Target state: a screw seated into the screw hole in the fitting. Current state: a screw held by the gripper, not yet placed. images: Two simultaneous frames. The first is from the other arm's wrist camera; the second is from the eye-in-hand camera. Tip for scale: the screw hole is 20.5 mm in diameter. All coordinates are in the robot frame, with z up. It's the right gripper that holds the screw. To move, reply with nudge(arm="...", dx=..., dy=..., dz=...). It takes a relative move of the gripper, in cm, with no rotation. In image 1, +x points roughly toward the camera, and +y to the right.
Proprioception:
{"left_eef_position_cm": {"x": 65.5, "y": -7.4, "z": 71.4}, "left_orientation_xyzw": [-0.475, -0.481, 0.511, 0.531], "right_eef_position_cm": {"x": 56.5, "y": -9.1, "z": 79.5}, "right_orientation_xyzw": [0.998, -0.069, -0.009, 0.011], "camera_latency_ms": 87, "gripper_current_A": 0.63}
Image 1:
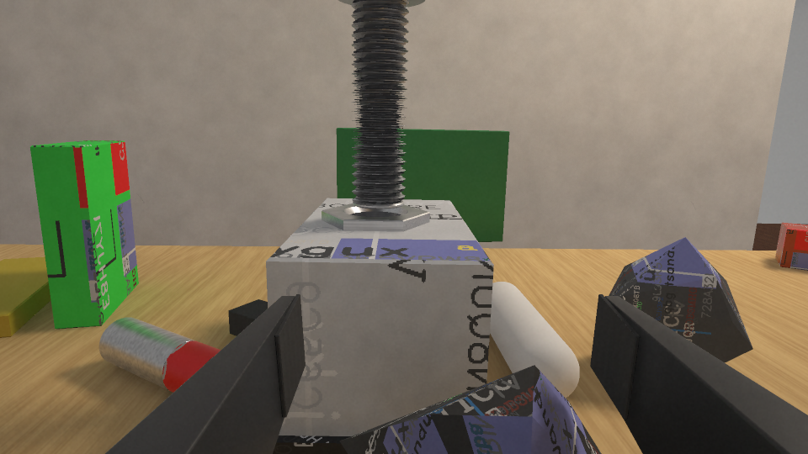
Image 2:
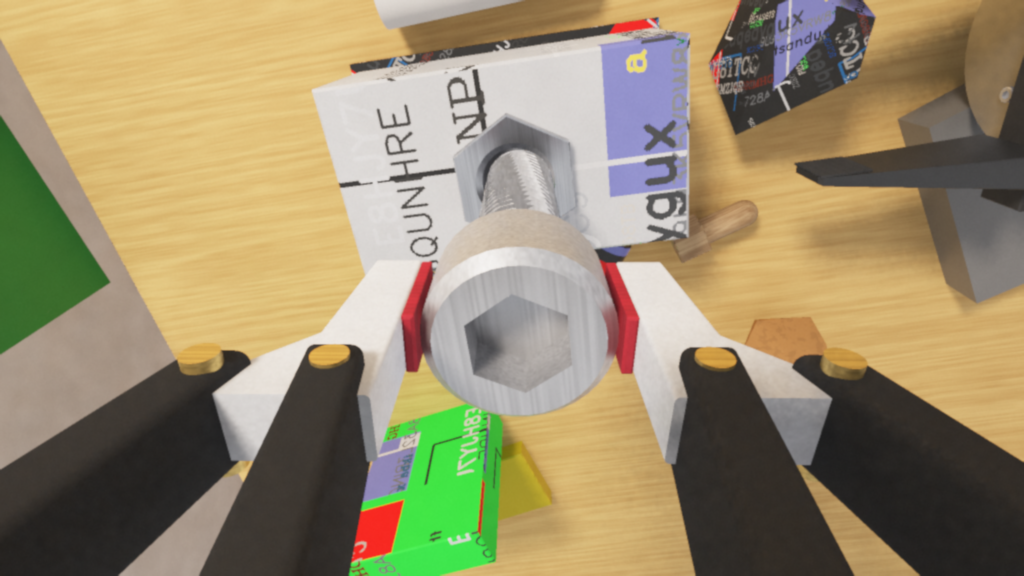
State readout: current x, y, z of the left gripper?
{"x": 65.5, "y": -7.4, "z": 71.4}
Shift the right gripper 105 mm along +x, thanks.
nudge(arm="right", dx=10.5, dy=0.0, dz=0.0)
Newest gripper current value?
0.63 A
